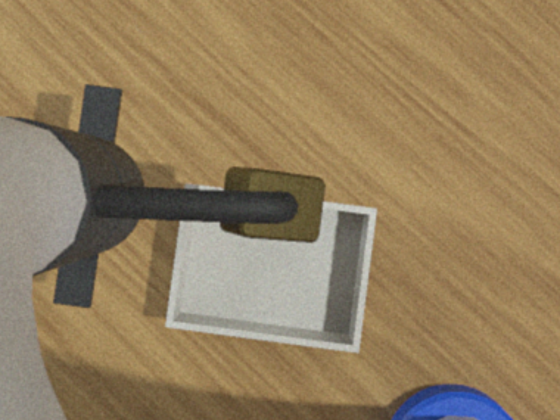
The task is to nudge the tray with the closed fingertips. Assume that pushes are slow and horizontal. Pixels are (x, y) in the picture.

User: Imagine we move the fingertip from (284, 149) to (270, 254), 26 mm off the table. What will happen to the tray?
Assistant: It slides along with almost no turn.
